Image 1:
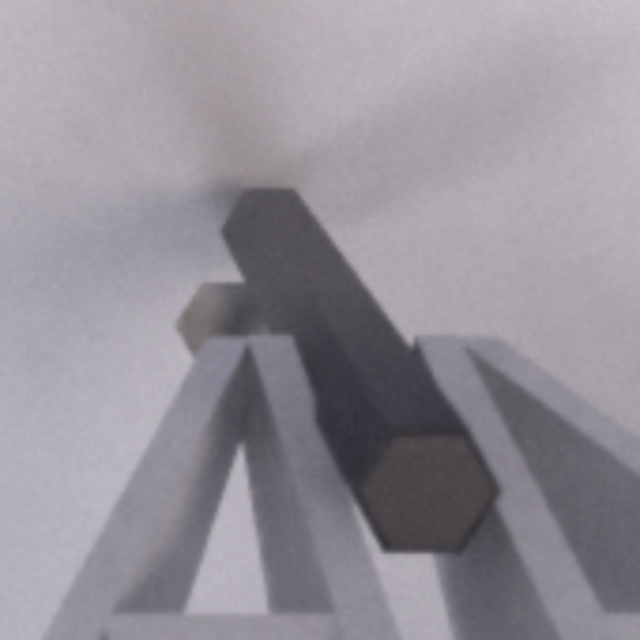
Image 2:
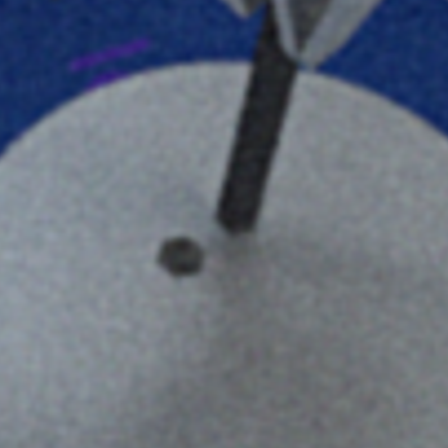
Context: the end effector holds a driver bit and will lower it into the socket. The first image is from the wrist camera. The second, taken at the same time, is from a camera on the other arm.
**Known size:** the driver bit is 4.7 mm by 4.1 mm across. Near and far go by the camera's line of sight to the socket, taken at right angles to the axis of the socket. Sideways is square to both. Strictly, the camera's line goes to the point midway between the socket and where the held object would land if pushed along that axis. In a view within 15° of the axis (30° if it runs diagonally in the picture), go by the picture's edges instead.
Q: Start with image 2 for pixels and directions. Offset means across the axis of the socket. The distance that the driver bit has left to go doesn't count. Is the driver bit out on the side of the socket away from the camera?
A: Yes
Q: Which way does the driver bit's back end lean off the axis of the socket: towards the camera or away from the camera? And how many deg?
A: 7° away
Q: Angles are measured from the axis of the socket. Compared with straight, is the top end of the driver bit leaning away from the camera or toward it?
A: Away
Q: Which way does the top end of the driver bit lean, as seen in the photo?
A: Right
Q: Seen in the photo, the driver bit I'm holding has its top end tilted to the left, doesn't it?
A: No
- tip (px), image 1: (268, 230)
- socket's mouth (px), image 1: (225, 325)
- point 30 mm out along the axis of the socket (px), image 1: (309, 583)
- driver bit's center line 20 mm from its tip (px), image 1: (319, 315)
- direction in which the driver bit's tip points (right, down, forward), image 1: [0.02, -0.26, 0.97]
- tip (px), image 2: (236, 218)
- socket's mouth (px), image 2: (181, 256)
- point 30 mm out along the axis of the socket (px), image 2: (201, 83)
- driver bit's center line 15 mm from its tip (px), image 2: (261, 120)
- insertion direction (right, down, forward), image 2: [-0.03, 0.55, 0.84]
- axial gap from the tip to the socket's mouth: 3 mm
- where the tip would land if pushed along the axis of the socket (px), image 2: (233, 231)
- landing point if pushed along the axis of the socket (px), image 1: (261, 214)
